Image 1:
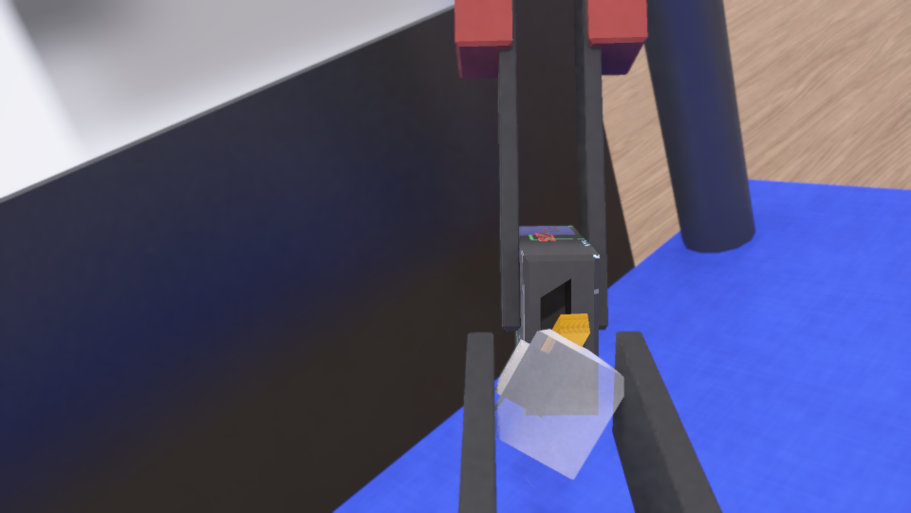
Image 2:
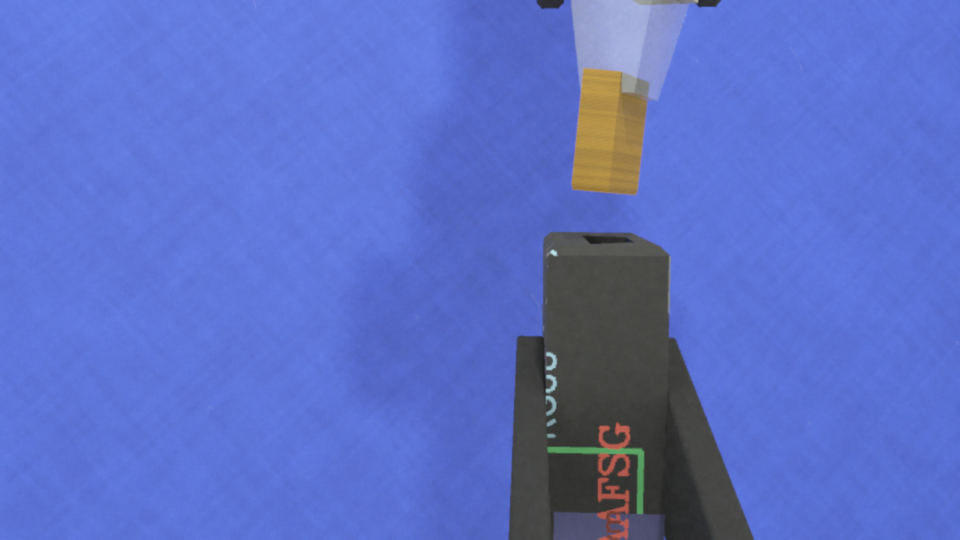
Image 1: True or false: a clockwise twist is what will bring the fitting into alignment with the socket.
False
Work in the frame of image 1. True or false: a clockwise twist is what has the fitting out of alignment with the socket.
True
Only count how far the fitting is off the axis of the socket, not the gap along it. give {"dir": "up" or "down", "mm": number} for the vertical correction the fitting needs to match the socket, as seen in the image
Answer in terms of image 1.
{"dir": "up", "mm": 2}
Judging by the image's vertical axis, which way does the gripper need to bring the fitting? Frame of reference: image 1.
Up
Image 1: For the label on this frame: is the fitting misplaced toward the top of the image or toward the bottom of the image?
Bottom
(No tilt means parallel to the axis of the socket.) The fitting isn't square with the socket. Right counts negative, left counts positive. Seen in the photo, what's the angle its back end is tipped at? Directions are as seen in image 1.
5°
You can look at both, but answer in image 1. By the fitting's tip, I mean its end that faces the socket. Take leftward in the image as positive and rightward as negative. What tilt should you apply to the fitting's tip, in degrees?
5°
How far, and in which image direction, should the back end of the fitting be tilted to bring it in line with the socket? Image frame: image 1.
5° to the right
